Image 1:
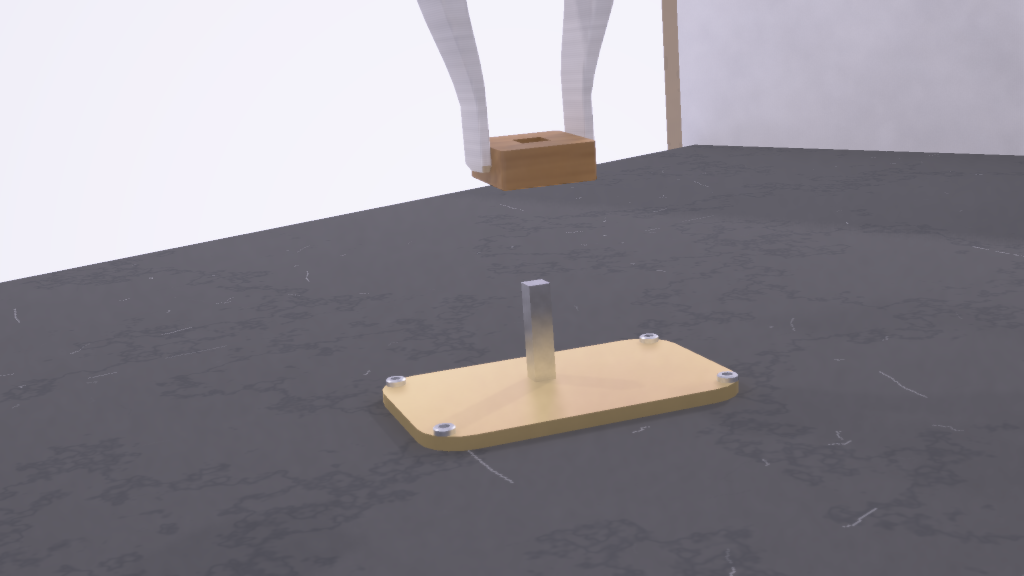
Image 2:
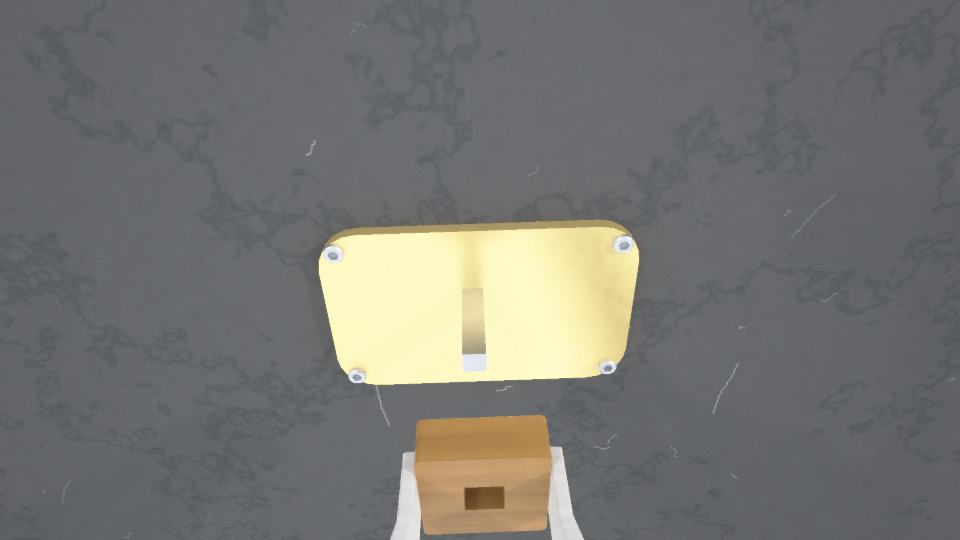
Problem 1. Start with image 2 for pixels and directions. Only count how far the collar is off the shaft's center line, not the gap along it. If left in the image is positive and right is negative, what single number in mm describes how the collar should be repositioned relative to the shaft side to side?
+1.3 mm
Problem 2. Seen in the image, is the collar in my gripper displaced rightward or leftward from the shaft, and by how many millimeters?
Rightward, 1.3 mm
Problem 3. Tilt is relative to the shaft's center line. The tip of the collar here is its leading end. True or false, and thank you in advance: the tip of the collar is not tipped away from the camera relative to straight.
True
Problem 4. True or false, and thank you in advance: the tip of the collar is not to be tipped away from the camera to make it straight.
False
